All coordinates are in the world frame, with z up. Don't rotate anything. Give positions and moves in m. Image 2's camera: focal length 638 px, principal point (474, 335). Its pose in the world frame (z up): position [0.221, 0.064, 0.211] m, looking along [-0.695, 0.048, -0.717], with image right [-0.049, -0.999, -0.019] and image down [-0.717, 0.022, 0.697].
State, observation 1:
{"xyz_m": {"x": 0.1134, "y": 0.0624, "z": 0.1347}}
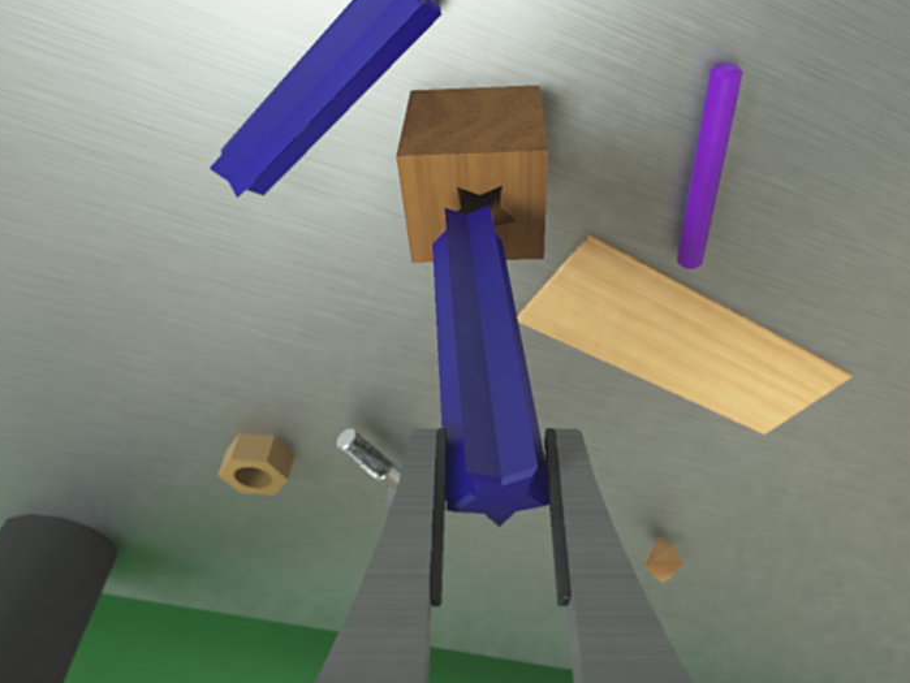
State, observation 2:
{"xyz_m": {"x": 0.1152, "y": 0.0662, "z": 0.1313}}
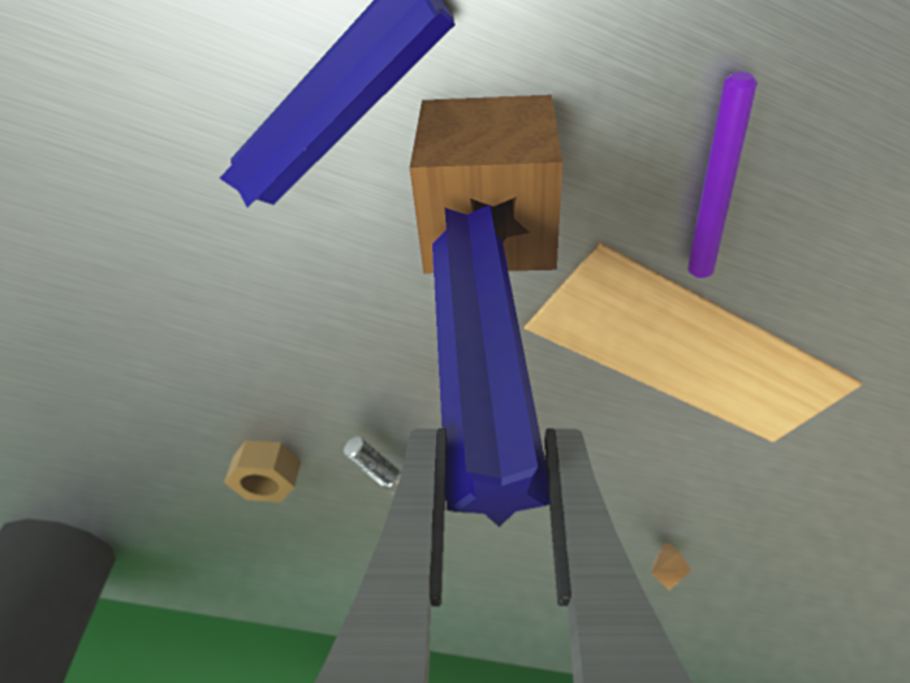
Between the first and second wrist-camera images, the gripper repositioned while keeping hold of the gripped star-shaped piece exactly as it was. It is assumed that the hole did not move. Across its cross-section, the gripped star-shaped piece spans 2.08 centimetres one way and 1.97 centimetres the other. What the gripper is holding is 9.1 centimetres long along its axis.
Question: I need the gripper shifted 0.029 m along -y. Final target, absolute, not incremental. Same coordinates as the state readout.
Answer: {"x": 0.1152, "y": 0.0372, "z": 0.1313}
